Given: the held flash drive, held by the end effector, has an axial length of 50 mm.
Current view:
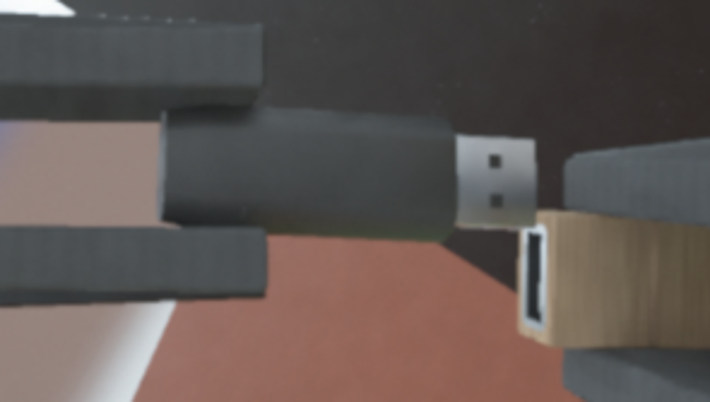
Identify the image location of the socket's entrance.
(534, 276)
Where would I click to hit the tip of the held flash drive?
(528, 185)
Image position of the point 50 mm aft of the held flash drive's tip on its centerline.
(164, 166)
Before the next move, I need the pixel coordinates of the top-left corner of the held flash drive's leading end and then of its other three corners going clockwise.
(518, 144), (536, 139), (538, 228), (520, 230)
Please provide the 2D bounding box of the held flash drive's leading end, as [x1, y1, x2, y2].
[518, 139, 538, 230]
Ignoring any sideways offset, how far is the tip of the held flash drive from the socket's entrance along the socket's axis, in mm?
2.3 mm
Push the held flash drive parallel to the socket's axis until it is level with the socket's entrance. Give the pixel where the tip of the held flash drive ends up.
(544, 185)
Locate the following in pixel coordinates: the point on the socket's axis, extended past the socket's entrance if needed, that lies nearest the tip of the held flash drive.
(518, 276)
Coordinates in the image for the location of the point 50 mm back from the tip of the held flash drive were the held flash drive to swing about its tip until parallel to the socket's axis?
(161, 180)
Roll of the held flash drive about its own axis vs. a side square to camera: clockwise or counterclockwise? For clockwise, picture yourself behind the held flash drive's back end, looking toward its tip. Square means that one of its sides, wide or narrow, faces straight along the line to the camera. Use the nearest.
counterclockwise
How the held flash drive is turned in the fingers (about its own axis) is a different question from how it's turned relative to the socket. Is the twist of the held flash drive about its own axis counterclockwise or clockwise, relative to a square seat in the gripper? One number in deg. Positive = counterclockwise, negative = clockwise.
0
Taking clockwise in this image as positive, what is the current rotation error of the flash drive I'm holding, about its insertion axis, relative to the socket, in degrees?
-8°
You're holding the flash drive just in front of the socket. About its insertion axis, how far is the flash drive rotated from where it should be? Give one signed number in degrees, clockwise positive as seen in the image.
-8°
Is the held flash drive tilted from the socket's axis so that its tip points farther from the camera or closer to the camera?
farther
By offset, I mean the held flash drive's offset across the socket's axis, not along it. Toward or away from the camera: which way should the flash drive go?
Away from the camera
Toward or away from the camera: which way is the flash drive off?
Toward the camera
